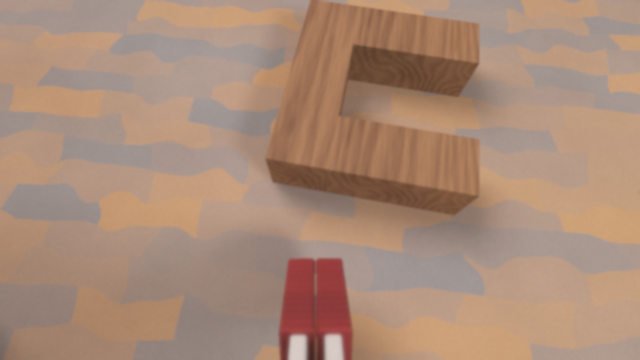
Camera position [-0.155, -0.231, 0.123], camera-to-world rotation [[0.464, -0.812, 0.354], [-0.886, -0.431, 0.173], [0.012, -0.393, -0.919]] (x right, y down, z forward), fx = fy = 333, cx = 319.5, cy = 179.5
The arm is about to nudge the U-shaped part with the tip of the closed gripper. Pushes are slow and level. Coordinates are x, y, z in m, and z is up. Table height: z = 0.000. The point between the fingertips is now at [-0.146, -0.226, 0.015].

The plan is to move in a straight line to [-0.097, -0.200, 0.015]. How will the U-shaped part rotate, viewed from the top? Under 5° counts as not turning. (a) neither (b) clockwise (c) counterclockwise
b
